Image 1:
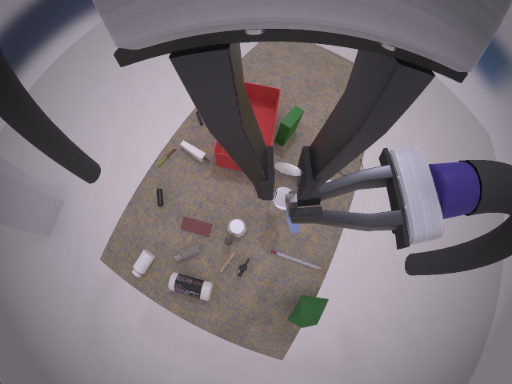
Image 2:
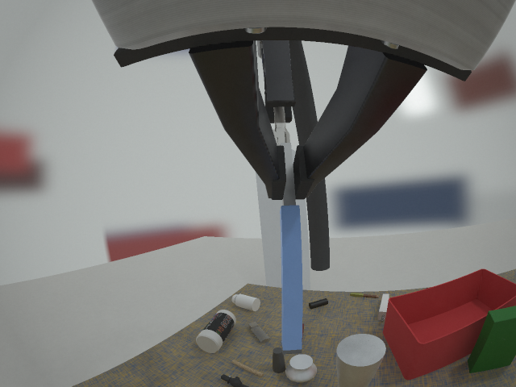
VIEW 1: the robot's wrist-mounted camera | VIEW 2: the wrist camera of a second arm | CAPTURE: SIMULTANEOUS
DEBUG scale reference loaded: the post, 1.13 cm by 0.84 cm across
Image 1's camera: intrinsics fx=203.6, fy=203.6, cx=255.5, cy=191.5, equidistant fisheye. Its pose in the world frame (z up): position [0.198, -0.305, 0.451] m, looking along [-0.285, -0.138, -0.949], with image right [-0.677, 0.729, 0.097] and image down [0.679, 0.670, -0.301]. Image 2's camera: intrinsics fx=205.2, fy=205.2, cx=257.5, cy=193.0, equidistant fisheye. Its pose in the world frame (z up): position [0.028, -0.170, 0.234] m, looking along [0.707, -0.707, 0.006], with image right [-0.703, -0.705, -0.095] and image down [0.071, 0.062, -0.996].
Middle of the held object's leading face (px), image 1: (281, 199)
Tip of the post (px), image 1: (291, 198)
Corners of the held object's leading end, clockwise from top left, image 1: (275, 191), (291, 196), (287, 208), (271, 203)
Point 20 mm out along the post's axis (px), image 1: (289, 190)
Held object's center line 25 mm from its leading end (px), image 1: (283, 189)
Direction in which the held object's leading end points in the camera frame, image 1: [0.05, 0.36, 0.93]
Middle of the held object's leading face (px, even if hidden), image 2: (281, 148)
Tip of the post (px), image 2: (285, 146)
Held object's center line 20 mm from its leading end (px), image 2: (280, 128)
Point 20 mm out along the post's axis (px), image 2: (283, 126)
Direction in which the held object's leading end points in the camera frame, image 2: [0.02, 0.99, -0.15]
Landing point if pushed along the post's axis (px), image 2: (282, 151)
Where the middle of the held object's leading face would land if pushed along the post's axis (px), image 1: (281, 200)
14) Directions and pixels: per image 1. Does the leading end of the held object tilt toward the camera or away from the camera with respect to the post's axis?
Away
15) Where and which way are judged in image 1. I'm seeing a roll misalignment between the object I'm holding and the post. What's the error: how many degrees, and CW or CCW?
20° CW
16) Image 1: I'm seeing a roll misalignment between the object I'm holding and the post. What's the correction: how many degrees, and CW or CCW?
20° CCW
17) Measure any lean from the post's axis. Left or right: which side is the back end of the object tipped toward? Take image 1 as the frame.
Right
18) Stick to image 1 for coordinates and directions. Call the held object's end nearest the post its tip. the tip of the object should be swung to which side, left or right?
right
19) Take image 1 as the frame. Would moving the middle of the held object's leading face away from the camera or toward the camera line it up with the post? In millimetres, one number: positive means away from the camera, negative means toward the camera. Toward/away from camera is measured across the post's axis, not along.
1
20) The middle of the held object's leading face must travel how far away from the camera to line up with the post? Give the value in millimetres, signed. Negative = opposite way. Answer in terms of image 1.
1
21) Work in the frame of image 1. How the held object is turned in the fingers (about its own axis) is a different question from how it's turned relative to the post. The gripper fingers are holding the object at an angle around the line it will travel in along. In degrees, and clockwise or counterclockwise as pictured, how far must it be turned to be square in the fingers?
20 degrees, counterclockwise
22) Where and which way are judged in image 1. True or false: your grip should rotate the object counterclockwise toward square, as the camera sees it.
True
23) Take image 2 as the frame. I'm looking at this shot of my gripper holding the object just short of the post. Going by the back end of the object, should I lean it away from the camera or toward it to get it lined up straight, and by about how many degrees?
Away from the camera, 9°
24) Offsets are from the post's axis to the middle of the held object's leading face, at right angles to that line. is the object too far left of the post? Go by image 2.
yes
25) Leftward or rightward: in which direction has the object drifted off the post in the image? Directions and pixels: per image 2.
Leftward
